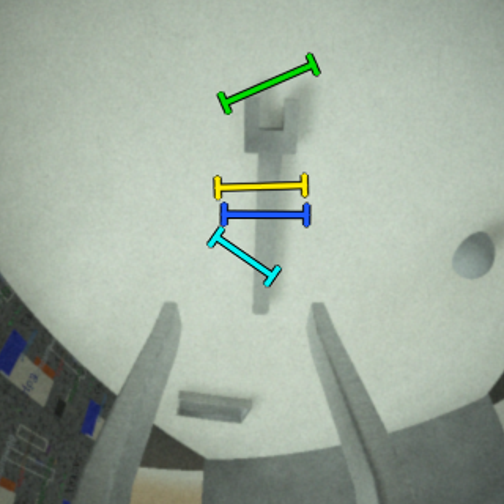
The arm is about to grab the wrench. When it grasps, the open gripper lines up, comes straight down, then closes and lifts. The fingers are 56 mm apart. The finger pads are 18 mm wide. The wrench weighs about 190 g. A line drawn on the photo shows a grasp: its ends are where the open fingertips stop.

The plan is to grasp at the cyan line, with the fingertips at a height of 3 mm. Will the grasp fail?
Yes
